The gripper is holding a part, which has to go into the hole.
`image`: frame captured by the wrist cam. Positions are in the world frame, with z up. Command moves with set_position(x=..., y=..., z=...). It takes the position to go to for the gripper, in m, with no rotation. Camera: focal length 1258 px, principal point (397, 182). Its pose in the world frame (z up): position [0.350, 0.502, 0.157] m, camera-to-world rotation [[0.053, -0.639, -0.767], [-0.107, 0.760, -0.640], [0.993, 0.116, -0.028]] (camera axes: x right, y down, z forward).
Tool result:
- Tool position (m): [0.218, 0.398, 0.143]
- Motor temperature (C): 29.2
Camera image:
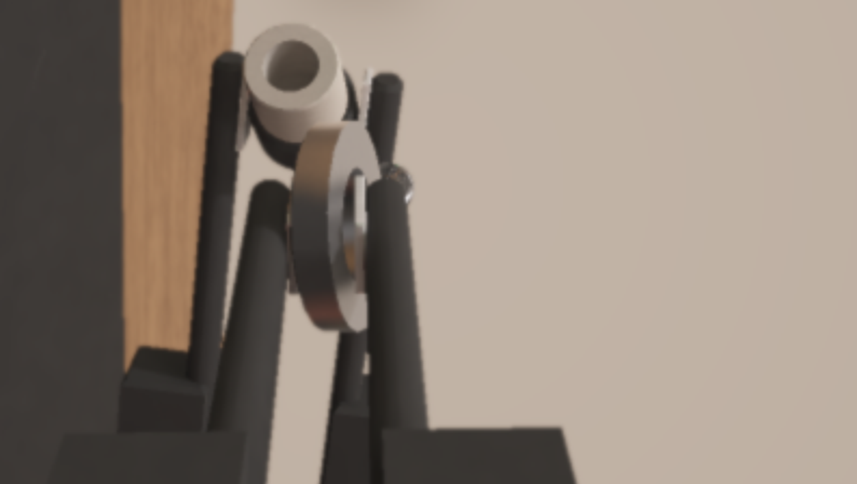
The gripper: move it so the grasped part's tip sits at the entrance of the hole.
set_position(x=0.220, y=0.377, z=0.125)
